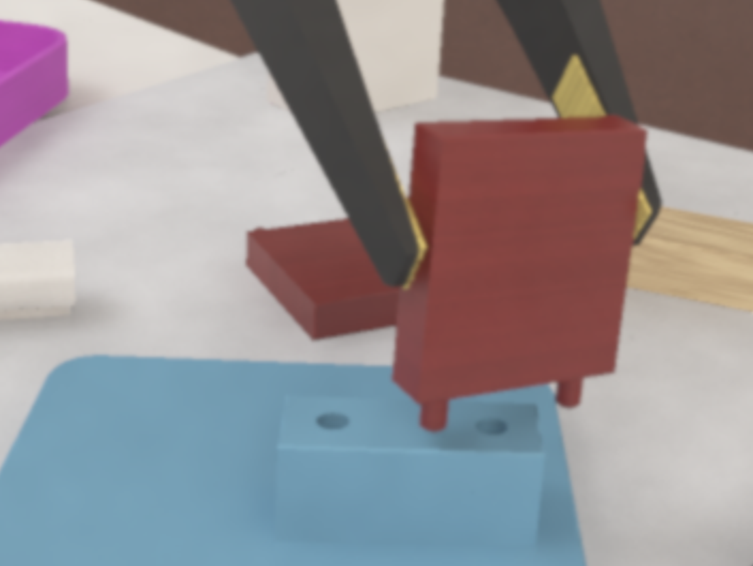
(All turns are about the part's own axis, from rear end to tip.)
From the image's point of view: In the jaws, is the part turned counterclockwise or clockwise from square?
Counterclockwise
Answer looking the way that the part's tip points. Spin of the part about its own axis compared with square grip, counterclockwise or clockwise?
Counterclockwise
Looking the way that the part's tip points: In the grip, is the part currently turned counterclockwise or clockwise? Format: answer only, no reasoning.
Counterclockwise
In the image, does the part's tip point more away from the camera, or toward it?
Away
